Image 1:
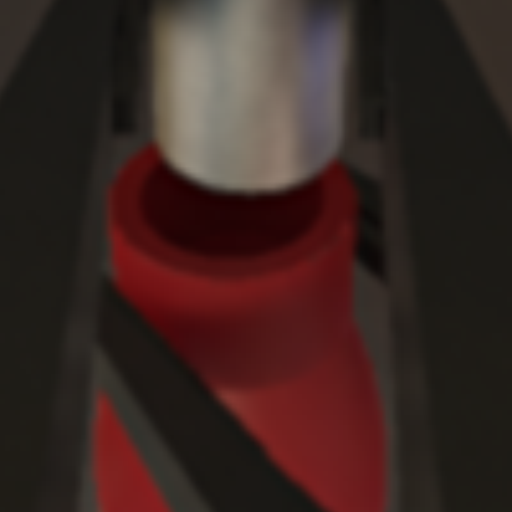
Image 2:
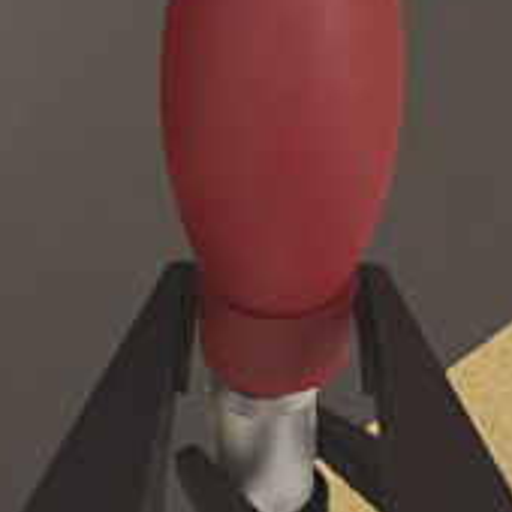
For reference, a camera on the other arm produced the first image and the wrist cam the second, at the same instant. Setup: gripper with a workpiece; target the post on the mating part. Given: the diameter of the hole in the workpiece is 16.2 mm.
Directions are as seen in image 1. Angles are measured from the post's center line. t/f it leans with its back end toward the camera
true

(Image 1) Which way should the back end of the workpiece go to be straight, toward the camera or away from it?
Away from the camera, by 3°.

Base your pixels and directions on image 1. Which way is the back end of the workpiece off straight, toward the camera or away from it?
Toward the camera, by 3°.

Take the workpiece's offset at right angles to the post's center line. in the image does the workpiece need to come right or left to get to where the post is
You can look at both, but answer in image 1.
right

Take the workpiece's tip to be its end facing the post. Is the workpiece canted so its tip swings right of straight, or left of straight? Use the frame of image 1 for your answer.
Left

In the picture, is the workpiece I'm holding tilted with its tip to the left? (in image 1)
Yes

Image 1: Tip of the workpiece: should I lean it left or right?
Right.

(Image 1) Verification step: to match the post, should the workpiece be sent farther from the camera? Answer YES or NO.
YES

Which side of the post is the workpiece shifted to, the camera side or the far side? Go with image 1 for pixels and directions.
The camera side, 1.0 mm.

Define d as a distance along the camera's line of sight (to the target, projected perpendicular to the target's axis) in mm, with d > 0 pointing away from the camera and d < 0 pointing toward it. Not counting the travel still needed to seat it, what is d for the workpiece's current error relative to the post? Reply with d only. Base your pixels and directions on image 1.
-1.0
